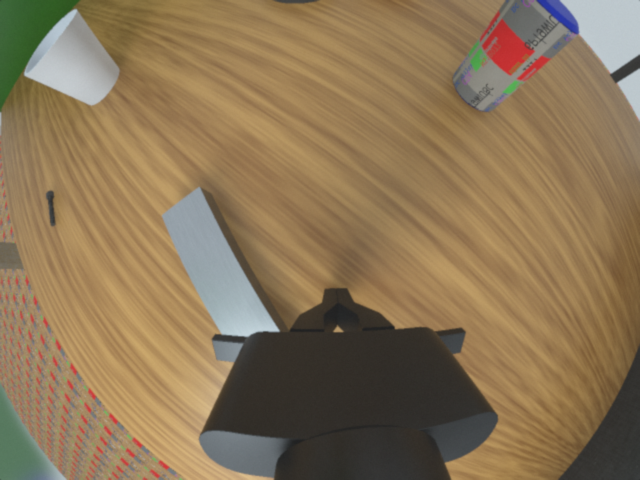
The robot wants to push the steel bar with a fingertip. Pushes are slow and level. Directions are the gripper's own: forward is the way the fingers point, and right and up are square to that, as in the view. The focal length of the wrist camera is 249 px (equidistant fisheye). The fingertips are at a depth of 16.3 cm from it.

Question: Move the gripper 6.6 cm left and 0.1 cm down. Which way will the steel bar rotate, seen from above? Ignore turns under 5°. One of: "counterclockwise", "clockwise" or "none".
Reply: clockwise

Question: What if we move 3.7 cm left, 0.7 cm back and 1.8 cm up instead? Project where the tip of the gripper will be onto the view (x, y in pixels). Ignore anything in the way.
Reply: (278, 277)

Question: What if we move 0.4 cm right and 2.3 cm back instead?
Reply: (344, 314)

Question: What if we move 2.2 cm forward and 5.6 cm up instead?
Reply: (334, 212)
